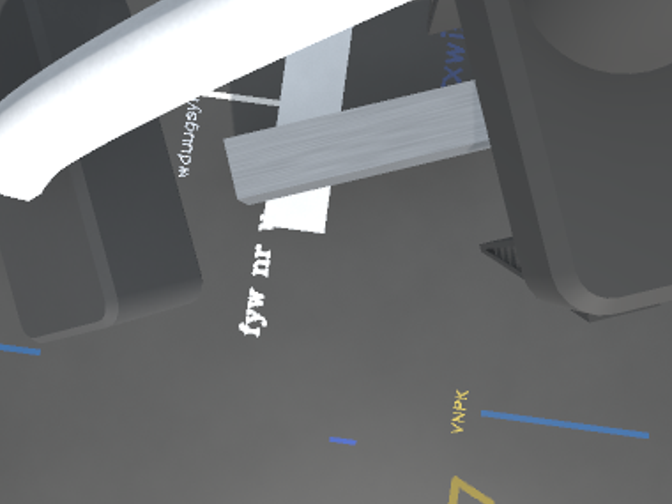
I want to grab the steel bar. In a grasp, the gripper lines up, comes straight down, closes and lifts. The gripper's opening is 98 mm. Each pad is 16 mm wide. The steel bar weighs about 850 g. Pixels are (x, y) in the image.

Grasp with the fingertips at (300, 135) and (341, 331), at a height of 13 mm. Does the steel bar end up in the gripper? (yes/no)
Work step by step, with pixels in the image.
Way in: a finger hits the steel bar at (312, 118).
Answer: no
